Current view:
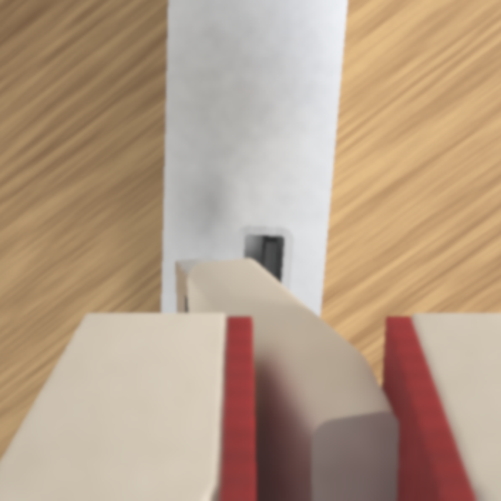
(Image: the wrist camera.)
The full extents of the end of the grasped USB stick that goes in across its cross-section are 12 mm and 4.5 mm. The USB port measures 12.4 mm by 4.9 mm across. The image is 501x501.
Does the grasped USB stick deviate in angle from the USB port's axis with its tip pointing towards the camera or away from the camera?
away

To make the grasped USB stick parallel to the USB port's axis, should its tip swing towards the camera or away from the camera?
towards

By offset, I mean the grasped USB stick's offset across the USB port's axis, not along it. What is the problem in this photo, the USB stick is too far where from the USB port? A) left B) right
A

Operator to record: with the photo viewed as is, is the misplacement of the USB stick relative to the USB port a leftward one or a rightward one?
Leftward

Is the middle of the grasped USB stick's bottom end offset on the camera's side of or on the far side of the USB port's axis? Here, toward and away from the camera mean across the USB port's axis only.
camera's side

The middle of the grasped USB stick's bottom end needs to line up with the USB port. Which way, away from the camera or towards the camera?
away

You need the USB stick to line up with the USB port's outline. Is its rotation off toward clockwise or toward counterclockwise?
It's off toward counterclockwise.

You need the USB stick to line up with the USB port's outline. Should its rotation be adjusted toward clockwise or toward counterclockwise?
It should be adjusted toward clockwise.

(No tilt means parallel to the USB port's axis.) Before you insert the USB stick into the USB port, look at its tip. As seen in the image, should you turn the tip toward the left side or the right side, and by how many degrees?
The right side, 16 degrees

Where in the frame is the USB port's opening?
(262, 280)

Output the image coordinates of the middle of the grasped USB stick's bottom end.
(196, 311)

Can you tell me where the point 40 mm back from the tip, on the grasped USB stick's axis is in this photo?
(334, 496)

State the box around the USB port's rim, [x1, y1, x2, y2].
[240, 233, 285, 325]

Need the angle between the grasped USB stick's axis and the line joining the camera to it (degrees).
22 degrees

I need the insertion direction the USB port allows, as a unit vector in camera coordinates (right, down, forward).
[0.00, -0.32, 0.95]

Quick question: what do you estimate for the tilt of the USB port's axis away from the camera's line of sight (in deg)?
27 degrees

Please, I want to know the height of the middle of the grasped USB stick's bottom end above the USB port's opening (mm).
13.2 mm

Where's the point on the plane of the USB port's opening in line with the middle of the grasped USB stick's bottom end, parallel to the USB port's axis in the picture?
(202, 259)
